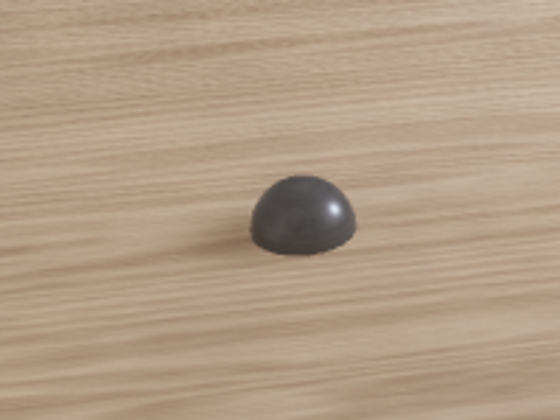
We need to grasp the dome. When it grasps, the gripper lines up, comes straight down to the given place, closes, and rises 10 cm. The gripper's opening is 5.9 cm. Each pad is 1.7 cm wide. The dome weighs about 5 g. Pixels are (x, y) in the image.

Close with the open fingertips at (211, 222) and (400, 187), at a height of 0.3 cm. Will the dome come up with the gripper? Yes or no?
Yes
